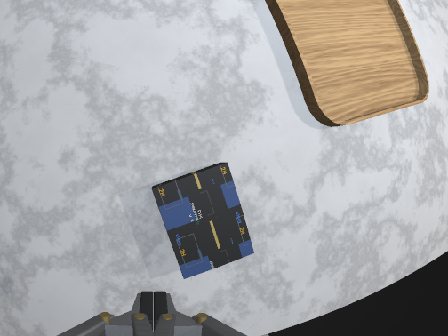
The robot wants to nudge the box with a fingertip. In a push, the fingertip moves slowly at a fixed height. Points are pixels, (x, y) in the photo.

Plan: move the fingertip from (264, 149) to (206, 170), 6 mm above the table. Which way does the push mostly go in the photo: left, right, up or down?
left

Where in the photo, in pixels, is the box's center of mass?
(203, 219)

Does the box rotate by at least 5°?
Yes.
